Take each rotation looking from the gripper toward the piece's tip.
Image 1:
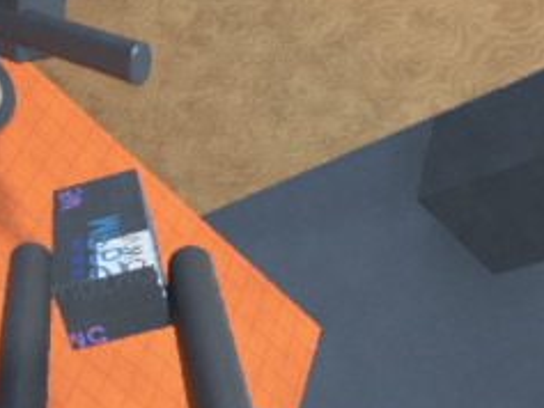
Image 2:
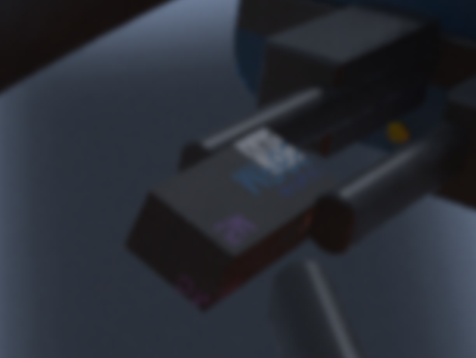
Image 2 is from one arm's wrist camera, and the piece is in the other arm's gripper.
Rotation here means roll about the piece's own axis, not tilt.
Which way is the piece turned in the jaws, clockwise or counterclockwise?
Counterclockwise
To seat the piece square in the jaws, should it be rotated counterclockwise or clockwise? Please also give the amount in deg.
18 degrees clockwise
